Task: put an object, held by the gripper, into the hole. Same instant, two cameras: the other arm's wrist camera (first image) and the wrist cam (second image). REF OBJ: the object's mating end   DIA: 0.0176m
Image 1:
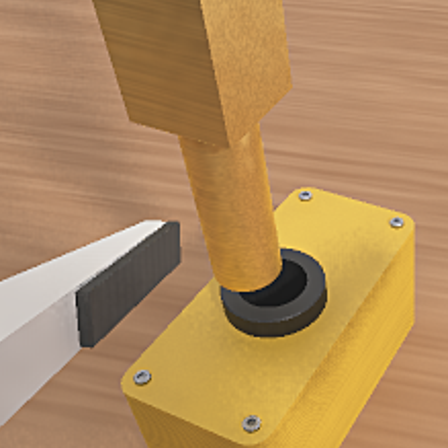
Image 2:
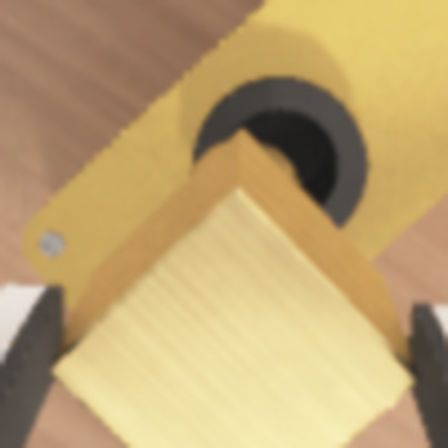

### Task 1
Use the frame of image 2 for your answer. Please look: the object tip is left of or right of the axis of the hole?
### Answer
left

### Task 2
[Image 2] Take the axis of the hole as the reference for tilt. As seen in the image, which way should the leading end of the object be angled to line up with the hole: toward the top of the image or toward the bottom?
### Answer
bottom

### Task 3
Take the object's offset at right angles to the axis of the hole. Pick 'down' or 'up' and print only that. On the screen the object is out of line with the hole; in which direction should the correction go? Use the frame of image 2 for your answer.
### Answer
up
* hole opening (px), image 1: [272, 282]
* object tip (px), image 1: [247, 266]
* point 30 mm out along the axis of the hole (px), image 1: [256, 195]
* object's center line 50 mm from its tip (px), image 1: [212, 99]
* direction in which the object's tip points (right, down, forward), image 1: [0.01, 0.71, 0.70]
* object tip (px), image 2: [242, 196]
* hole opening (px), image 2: [280, 166]
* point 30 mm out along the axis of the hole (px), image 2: [284, 193]
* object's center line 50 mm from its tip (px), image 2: [238, 275]
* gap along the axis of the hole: 11 mm
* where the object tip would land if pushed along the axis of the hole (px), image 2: [243, 186]
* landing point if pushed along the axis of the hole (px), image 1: [254, 296]
